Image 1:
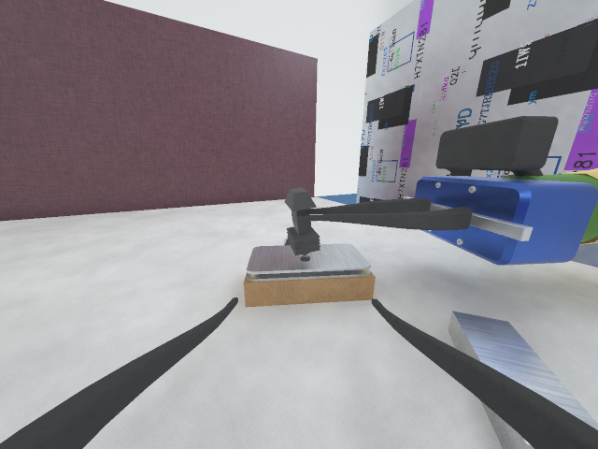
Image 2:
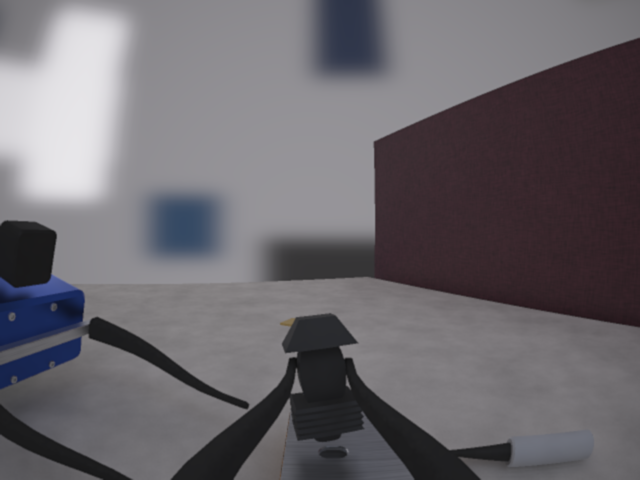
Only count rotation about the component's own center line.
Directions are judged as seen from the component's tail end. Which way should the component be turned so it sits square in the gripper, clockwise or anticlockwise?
clockwise
